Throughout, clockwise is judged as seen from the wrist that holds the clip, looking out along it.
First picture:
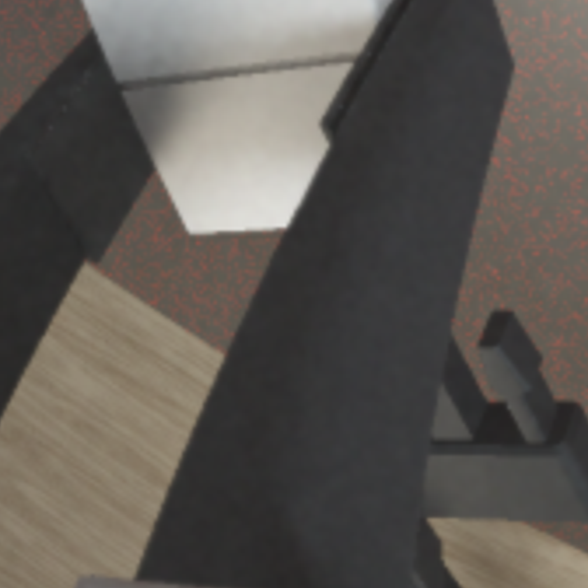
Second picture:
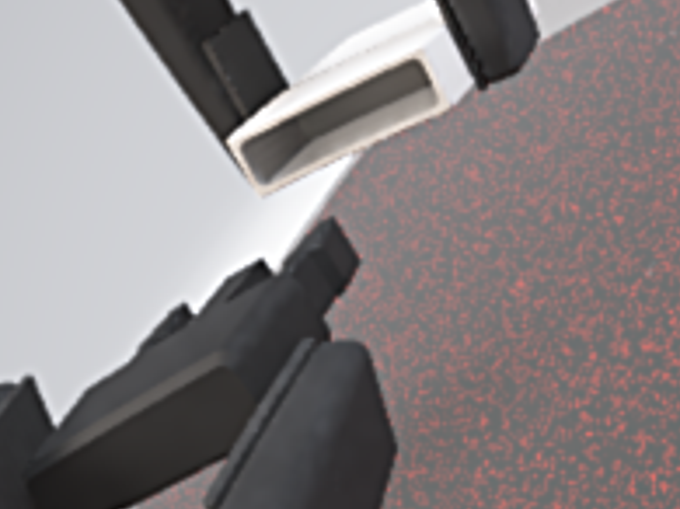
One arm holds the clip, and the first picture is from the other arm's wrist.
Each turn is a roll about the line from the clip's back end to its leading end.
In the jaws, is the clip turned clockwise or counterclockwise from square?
counterclockwise
